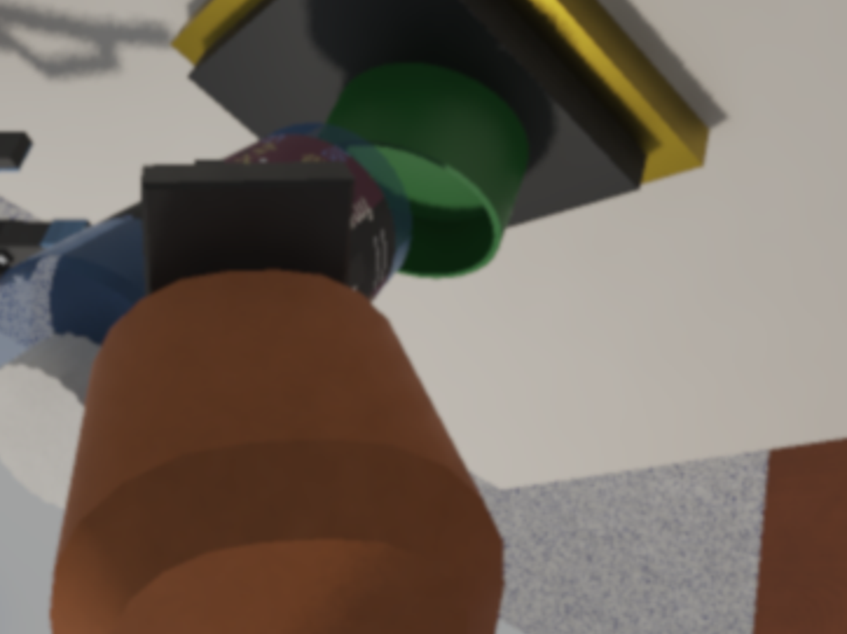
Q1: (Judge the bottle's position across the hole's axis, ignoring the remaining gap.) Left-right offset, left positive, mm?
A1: 21.5 mm
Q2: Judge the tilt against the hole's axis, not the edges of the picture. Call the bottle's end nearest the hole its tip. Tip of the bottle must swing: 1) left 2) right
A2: 1
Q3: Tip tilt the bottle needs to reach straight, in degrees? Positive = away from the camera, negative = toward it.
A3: -30.0°
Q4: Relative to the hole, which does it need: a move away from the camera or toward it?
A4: away
